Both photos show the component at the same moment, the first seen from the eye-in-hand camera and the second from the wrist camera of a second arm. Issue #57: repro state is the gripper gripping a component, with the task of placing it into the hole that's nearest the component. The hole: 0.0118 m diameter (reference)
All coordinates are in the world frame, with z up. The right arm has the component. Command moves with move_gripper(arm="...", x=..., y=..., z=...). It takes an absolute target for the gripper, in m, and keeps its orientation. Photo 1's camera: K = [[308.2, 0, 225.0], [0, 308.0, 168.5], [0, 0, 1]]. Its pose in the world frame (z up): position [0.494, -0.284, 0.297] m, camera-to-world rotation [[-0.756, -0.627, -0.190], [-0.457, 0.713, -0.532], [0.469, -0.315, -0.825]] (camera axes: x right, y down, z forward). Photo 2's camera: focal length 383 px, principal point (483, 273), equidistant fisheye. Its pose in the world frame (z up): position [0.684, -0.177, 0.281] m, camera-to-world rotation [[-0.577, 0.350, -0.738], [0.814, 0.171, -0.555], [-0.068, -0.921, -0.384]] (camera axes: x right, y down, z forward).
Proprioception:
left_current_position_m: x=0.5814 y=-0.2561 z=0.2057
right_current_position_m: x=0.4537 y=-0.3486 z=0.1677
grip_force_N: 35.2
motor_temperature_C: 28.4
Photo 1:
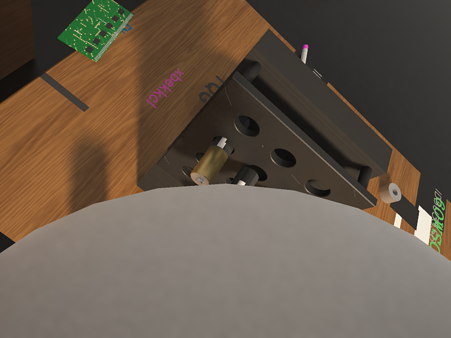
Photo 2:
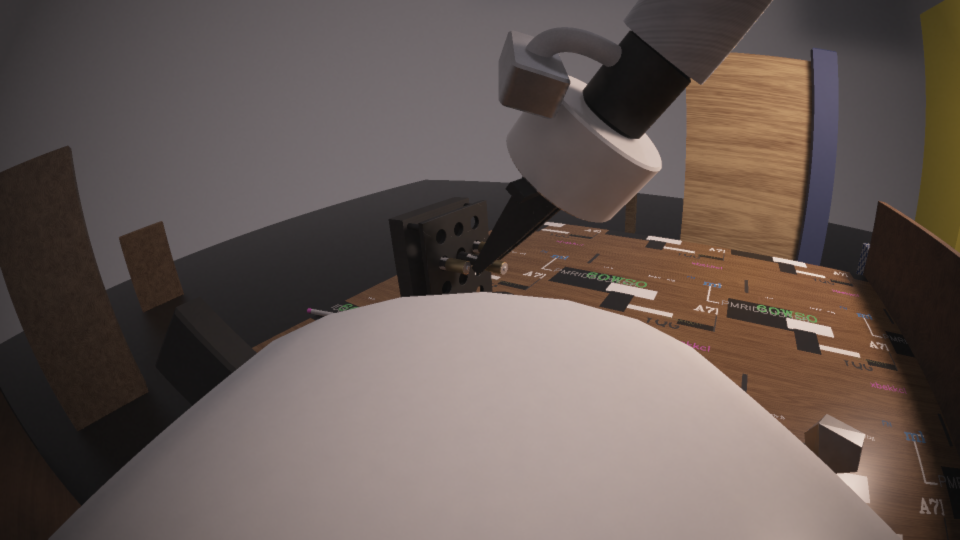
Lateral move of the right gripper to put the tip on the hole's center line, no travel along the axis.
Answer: move_gripper(arm="right", x=0.4514, y=-0.3486, z=0.1694)
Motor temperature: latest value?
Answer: 28.4 C
